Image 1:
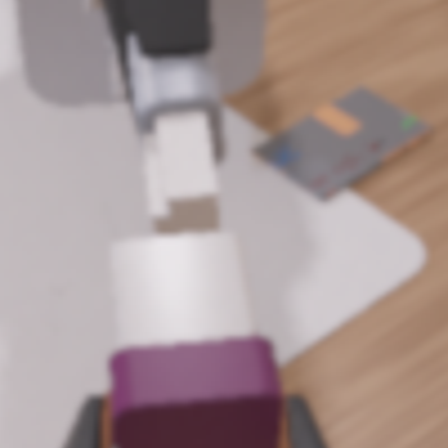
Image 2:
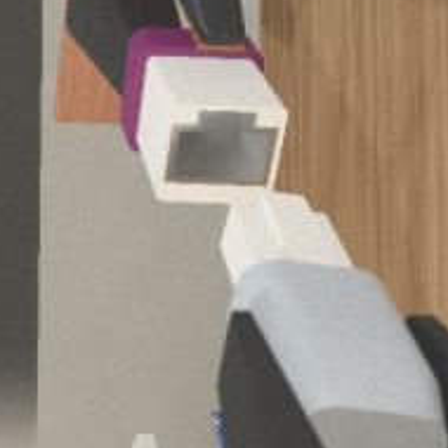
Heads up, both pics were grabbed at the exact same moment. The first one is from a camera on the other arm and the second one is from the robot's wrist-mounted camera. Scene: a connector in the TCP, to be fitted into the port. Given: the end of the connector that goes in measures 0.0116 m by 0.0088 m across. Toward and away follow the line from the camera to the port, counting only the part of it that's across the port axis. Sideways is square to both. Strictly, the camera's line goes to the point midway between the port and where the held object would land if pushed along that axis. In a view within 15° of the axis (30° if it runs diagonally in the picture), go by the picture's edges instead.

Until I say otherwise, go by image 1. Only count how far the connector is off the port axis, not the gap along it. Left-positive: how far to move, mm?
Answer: 3.2 mm

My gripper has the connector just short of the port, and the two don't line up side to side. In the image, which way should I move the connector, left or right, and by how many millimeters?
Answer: Left, 3.2 mm

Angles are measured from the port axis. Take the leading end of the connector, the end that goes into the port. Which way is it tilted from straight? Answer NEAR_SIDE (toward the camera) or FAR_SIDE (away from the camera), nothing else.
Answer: FAR_SIDE

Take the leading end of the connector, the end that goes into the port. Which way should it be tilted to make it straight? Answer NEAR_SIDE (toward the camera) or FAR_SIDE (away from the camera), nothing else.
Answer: NEAR_SIDE

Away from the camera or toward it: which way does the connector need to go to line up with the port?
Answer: toward
